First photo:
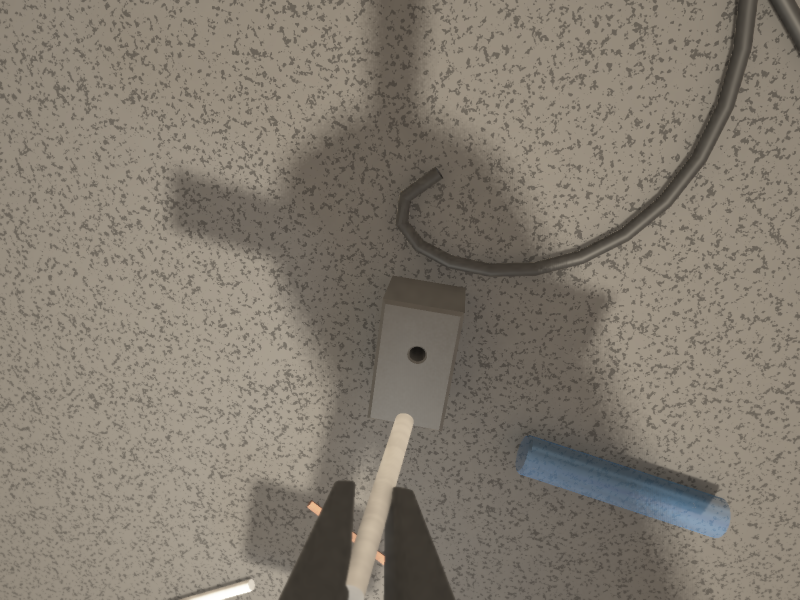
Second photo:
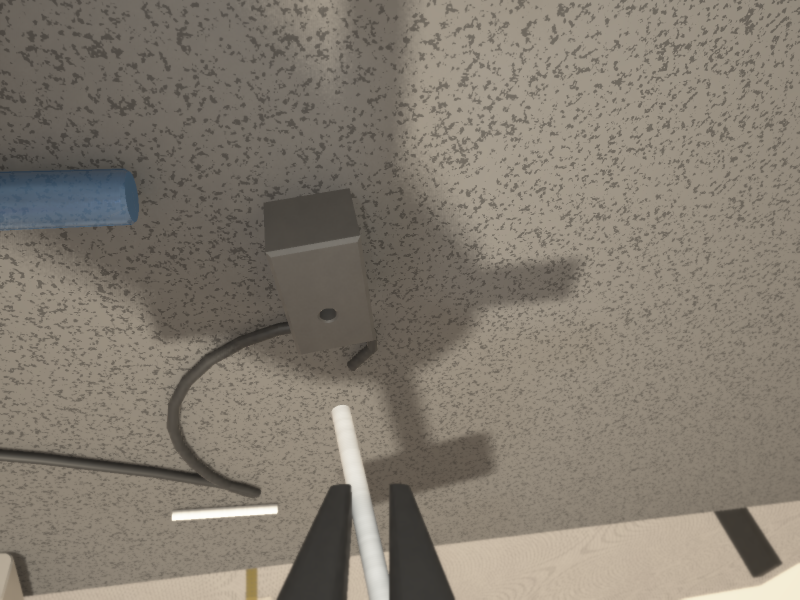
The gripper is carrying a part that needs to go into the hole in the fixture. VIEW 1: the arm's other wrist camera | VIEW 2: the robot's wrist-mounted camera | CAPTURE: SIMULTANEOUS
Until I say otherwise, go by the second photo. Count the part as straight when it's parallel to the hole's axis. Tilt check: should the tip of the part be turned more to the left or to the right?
right
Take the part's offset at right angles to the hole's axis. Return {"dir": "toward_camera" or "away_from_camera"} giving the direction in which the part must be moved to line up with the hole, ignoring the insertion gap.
{"dir": "away_from_camera"}
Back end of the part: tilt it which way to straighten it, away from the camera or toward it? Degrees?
Away from the camera, 4°
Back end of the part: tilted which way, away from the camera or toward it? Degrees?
Toward the camera, 4°
